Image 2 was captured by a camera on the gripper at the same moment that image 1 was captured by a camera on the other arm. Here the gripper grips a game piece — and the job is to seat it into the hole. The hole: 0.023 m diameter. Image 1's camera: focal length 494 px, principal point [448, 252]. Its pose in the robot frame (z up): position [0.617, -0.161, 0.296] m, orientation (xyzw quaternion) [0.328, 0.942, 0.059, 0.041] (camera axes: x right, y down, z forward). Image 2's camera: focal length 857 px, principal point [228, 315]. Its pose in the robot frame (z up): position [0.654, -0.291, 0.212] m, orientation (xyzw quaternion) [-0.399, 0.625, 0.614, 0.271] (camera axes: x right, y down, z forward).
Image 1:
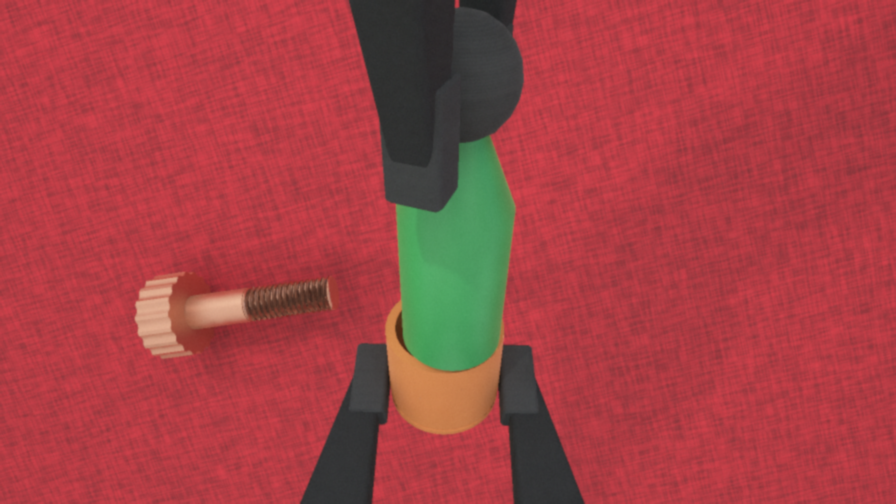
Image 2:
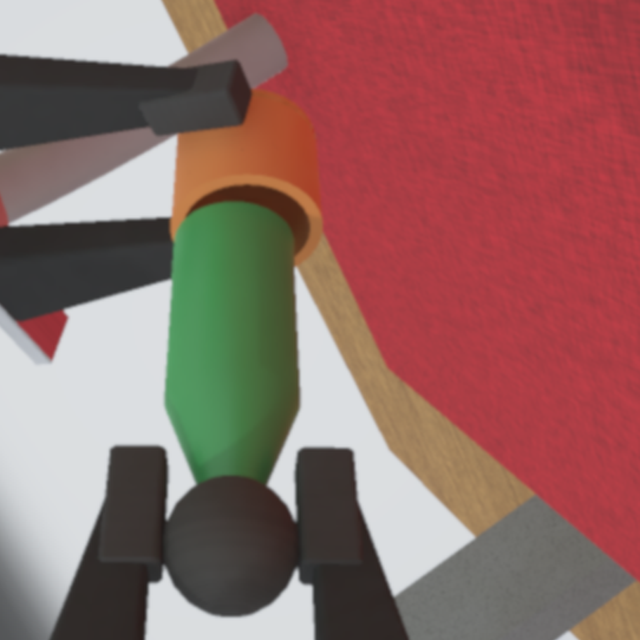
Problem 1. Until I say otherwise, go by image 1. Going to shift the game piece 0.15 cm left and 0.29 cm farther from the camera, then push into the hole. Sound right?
Yes. It's already straight, so go ahead.
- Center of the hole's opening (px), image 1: [444, 325]
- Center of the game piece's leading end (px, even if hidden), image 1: [451, 333]
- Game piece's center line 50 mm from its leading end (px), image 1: [458, 124]
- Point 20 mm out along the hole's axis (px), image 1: [445, 258]
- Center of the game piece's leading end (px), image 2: [234, 242]
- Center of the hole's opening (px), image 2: [246, 230]
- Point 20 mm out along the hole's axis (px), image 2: [246, 318]
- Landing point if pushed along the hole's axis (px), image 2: [234, 239]
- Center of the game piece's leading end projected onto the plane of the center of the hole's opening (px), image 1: [451, 335]
